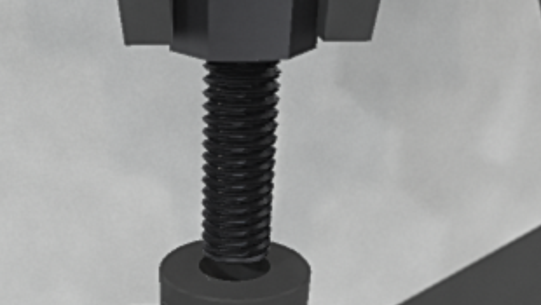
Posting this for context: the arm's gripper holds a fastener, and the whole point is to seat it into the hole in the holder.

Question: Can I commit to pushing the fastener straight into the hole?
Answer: Yes. It's lined up and straight, so guide it straight in.

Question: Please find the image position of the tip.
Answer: [235, 251]

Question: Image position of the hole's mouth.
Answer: [234, 265]

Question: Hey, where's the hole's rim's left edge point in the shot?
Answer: [198, 264]

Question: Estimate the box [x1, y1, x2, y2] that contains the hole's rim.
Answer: [198, 250, 270, 281]

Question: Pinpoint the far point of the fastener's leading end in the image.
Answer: [235, 237]

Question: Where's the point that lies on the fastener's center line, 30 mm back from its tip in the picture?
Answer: [242, 63]

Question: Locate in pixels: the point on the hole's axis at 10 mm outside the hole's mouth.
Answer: [236, 210]

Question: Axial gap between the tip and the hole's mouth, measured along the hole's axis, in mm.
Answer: 2.7 mm

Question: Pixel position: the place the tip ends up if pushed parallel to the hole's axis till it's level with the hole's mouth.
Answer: [235, 265]

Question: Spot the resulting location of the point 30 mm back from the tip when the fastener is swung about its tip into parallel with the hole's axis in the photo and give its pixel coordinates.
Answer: [242, 63]
